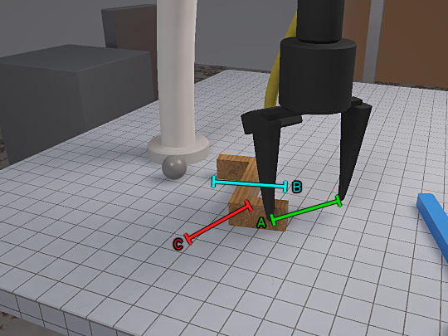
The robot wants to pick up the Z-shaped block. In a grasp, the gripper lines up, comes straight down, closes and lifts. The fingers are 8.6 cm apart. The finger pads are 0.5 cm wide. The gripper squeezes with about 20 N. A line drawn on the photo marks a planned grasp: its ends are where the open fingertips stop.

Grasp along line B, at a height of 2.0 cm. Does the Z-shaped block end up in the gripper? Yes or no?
Yes
